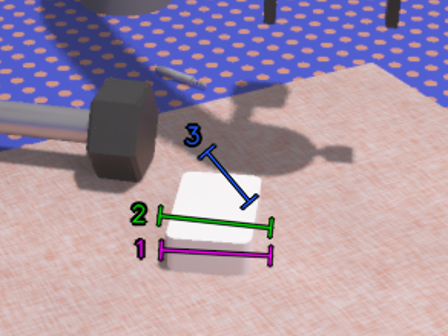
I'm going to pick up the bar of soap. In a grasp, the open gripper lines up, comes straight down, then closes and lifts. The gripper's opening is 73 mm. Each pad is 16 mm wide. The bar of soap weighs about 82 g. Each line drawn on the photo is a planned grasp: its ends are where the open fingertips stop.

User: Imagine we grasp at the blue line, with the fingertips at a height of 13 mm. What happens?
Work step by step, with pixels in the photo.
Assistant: Open fingertips: (207, 151) and (249, 201)
Way in: a finger hits the bar of soap at (242, 196).
Answer: A finger hits the bar of soap on the way in.
